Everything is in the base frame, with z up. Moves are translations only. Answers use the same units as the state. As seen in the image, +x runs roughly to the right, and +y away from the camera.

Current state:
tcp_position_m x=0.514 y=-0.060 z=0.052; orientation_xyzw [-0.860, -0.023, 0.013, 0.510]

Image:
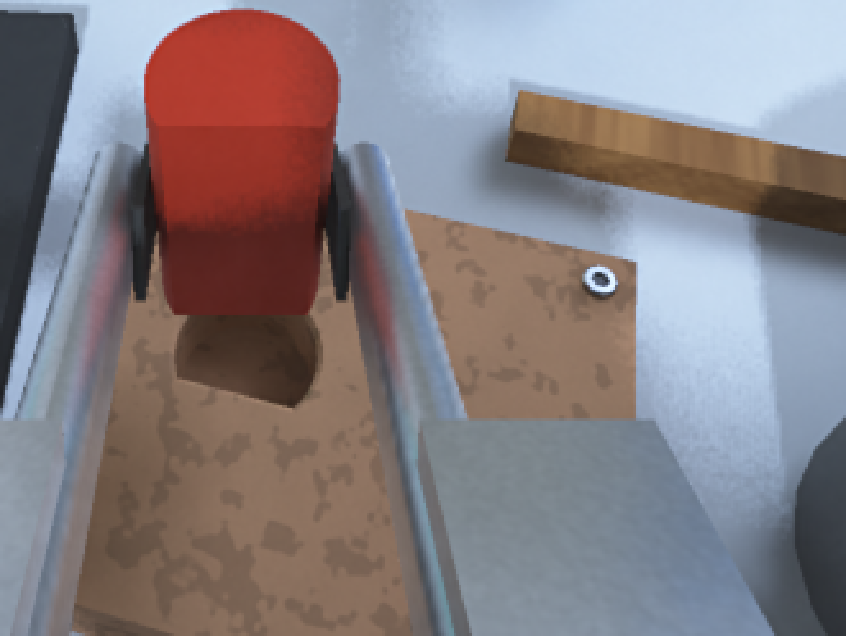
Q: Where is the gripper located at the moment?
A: x=0.514 y=-0.060 z=0.052
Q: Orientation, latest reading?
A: [-0.860, -0.023, 0.013, 0.510]
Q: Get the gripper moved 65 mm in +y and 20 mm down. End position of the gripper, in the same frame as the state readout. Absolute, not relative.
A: x=0.514 y=0.005 z=0.032
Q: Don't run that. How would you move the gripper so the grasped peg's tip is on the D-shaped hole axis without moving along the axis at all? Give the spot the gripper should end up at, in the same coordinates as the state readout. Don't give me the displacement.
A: x=0.515 y=-0.060 z=0.052
